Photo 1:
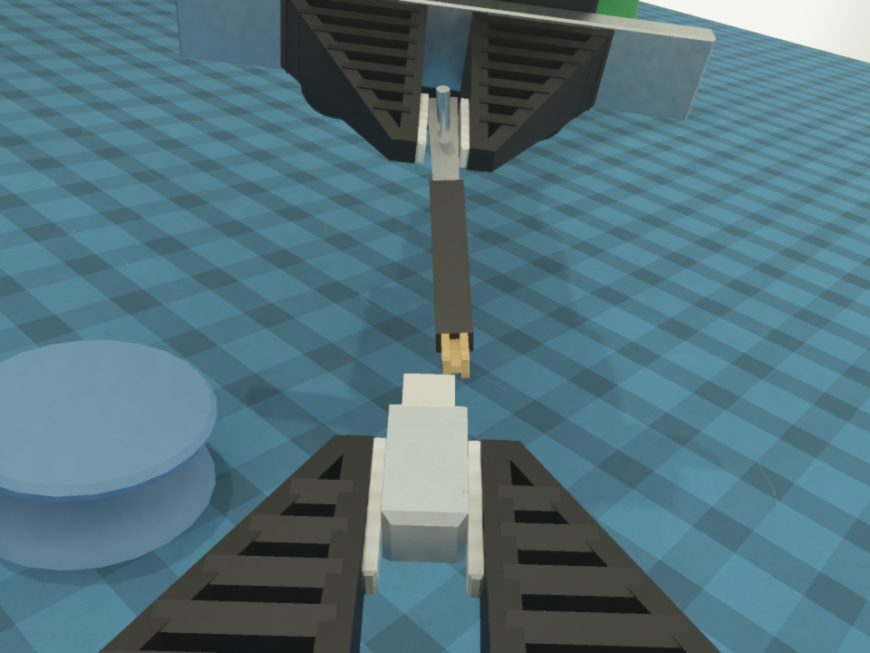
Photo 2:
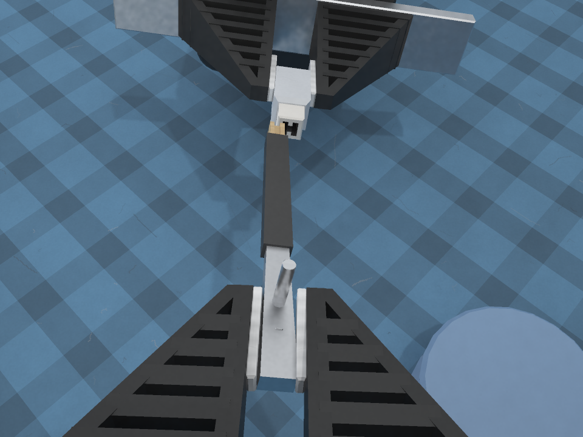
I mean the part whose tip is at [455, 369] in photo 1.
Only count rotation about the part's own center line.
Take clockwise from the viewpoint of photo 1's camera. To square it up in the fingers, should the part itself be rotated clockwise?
Yes
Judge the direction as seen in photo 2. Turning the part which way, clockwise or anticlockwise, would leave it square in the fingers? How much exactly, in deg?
9° anticlockwise
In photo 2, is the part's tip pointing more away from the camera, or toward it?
Away
